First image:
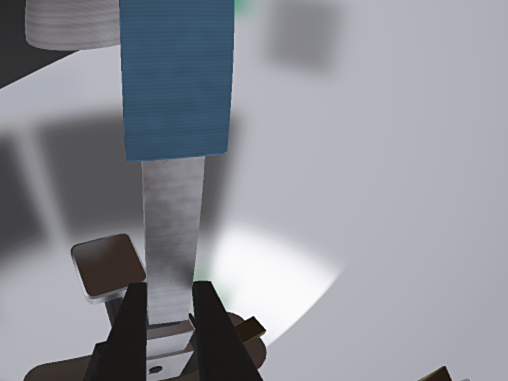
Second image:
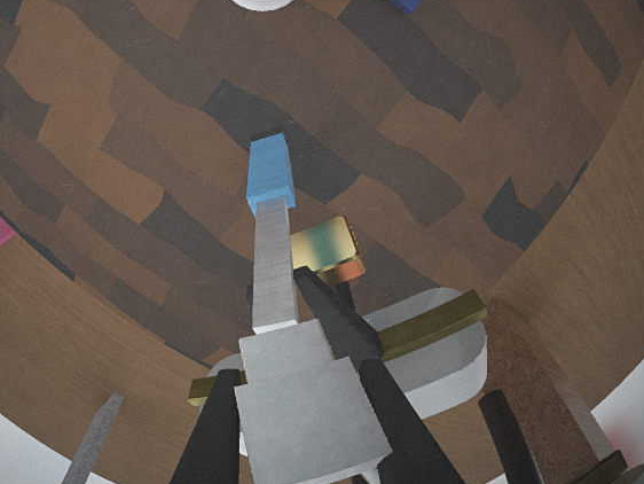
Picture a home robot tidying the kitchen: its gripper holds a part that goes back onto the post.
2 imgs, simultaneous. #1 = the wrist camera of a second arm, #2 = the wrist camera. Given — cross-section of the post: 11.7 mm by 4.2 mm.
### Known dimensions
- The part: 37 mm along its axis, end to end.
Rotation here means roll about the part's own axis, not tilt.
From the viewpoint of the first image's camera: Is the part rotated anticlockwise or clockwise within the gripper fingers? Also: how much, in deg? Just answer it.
clockwise, 7°
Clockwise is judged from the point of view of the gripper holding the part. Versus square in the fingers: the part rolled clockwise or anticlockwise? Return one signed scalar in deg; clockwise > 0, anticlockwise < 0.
-7
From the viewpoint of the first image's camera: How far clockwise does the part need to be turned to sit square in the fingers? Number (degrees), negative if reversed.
-7
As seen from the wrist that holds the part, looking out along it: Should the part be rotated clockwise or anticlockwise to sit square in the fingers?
clockwise
